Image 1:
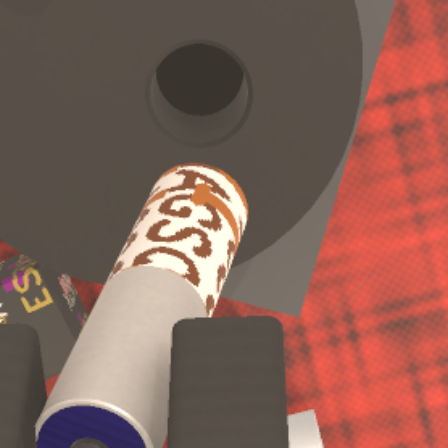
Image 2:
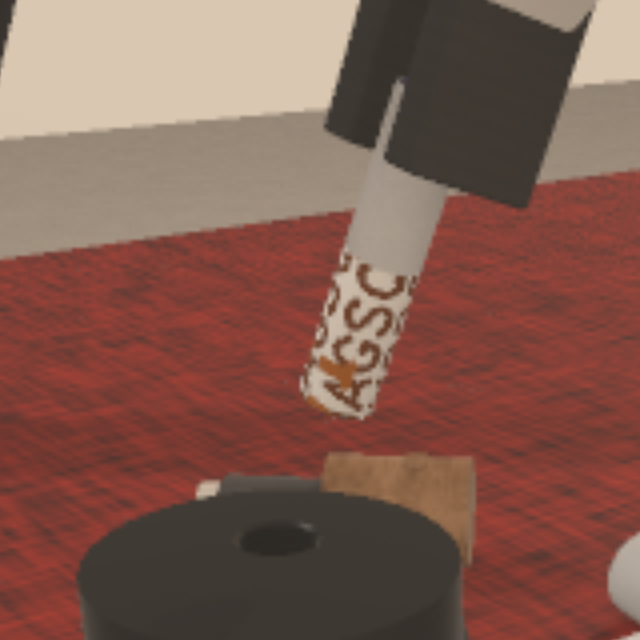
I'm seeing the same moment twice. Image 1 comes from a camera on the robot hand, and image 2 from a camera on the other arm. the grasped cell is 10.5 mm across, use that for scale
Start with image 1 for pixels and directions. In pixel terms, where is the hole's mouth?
(199, 94)

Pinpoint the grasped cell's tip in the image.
(199, 206)

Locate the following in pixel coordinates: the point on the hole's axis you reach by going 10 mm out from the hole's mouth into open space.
(198, 106)

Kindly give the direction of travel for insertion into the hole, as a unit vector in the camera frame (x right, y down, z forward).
[-0.02, -0.32, 0.95]

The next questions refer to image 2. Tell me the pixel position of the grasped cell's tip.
(334, 403)

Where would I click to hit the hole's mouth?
(278, 537)

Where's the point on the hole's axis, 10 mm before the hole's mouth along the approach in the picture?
(273, 471)

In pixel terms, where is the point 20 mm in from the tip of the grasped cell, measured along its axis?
(378, 270)

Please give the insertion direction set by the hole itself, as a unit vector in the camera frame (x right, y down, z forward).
[-0.02, 0.89, 0.46]

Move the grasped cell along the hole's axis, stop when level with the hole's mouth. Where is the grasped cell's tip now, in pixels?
(340, 527)

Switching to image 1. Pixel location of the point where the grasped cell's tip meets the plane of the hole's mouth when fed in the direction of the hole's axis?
(200, 173)

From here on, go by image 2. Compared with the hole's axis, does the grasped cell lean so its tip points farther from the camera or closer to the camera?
farther

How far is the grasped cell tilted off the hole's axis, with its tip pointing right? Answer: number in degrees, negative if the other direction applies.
-19

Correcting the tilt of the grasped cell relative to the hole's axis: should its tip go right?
yes

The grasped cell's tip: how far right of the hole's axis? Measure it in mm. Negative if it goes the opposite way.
9

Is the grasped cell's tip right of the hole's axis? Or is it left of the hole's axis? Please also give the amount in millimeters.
9 mm right

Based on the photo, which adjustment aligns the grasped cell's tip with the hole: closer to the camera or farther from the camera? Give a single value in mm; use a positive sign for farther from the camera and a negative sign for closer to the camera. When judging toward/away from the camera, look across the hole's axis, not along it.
-3

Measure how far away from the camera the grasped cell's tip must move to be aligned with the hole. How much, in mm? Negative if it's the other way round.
-3
